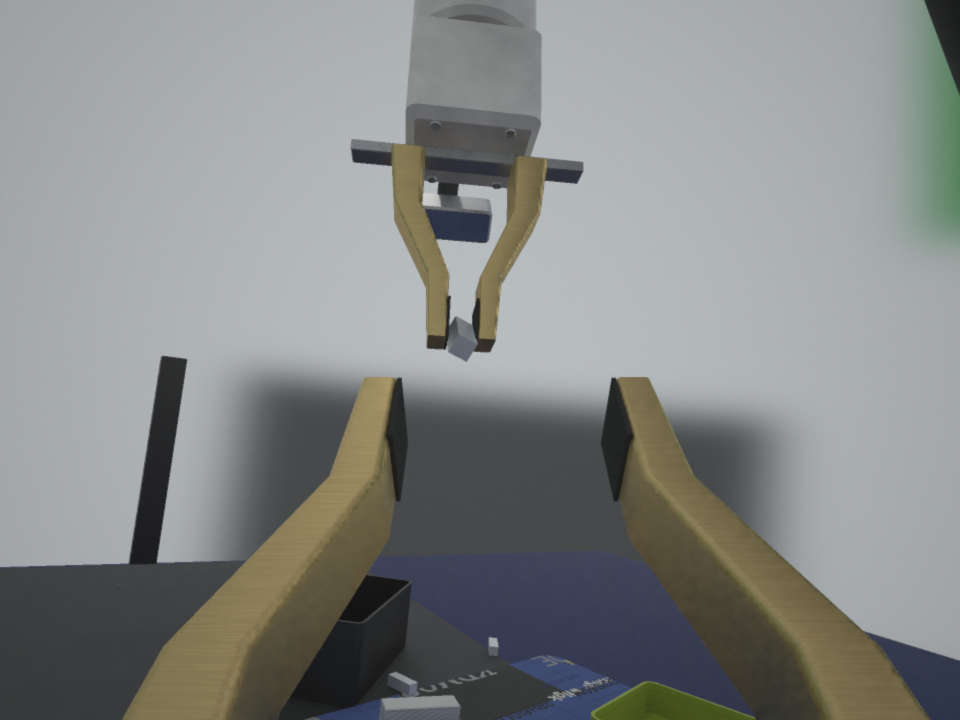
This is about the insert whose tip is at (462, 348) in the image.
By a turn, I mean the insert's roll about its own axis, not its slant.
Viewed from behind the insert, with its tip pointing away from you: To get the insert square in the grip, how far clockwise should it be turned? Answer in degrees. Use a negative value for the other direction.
+25
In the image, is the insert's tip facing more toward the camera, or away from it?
Toward
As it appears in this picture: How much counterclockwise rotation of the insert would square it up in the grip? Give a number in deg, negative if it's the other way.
+25
